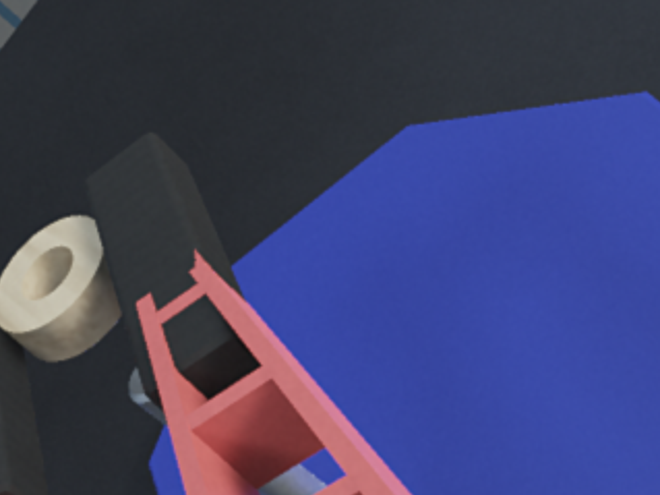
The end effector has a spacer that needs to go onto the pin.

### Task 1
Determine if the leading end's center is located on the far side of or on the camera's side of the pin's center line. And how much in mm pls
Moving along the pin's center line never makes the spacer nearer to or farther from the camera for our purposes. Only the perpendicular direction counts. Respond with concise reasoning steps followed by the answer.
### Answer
Leading end at (80, 303), pin at (145, 376)
Gap along the axis ≈ 10.2 mm
Pushed straight on, it lands at (138, 348)
Its miss has a component of 22.4 px away from the camera
Scale that way ≈ 5.15 px/mm
Offset = 22.4 / 5.15 = 4.3 mm
=> Far side, 4.3 mm

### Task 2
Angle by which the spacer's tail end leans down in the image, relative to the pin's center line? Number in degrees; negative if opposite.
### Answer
-3

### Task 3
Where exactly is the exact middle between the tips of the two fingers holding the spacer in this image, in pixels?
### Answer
(48, 240)

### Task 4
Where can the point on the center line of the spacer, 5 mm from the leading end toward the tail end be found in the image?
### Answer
(53, 278)

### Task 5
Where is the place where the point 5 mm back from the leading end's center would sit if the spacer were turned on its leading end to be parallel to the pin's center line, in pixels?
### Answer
(51, 280)
